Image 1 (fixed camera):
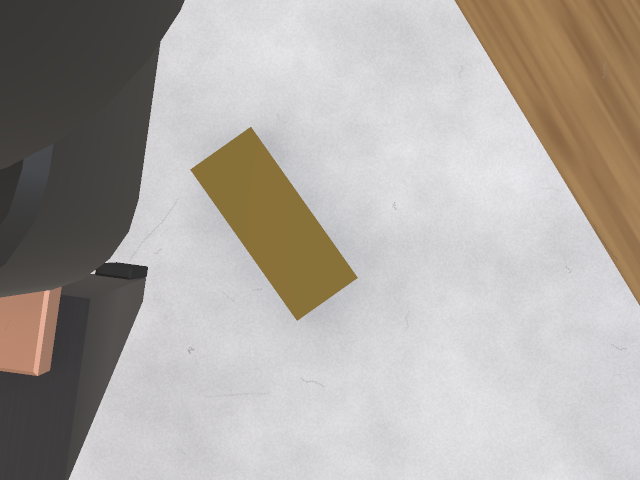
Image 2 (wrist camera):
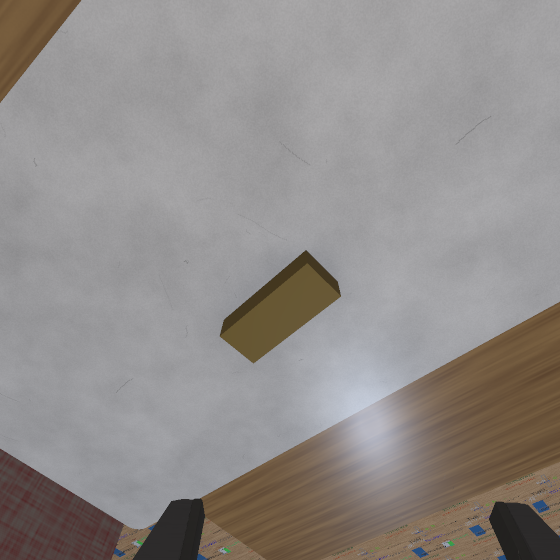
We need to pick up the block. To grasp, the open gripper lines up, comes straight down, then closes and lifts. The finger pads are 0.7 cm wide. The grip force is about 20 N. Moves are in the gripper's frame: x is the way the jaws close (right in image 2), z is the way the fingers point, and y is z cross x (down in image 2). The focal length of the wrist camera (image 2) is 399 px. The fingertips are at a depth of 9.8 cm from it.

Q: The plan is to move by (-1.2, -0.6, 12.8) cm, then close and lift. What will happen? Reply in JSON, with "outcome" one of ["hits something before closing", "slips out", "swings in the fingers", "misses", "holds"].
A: {"outcome": "slips out"}

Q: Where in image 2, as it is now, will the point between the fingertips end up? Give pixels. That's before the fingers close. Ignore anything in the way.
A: (292, 261)

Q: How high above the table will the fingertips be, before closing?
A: 0.7 cm

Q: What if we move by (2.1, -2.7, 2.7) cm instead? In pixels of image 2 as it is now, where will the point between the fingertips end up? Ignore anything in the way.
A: (417, 350)

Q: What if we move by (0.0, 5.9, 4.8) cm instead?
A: (322, 484)

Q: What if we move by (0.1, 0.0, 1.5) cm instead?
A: (341, 455)

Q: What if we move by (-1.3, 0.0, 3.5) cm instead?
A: (293, 401)

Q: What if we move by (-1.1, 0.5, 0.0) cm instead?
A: (300, 519)

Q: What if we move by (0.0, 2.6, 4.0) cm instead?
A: (327, 444)

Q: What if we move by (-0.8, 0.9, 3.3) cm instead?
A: (308, 426)

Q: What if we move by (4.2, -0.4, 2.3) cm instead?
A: (483, 422)
